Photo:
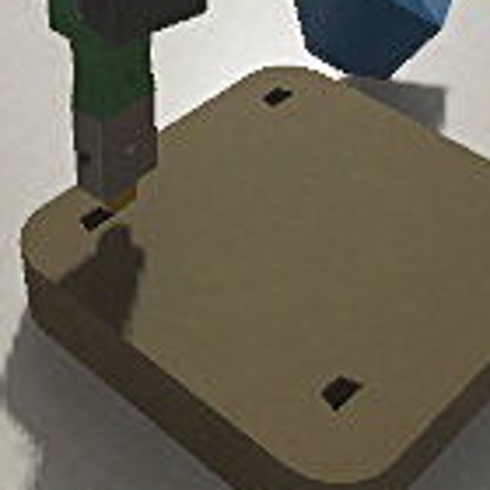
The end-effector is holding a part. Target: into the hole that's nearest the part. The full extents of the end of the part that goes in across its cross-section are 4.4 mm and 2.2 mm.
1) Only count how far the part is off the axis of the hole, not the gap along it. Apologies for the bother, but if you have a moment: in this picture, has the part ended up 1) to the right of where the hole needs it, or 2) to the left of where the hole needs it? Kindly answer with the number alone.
1
